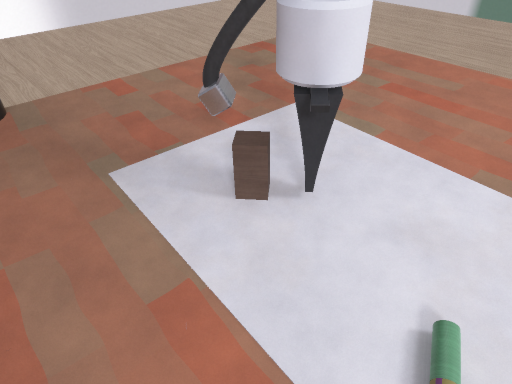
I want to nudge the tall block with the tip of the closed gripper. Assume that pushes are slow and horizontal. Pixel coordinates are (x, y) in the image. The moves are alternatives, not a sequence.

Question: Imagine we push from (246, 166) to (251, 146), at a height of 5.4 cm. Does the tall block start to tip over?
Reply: Yes.

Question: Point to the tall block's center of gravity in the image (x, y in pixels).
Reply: (252, 166)

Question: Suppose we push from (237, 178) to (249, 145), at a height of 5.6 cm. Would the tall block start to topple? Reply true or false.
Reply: true
